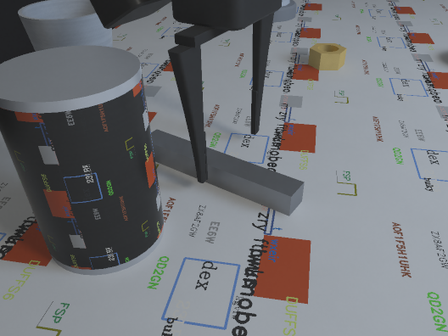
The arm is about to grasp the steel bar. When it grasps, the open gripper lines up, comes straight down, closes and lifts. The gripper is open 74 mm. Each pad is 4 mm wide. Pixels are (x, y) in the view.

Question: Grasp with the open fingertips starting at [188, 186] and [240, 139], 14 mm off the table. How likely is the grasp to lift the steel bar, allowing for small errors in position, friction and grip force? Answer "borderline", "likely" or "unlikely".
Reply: borderline
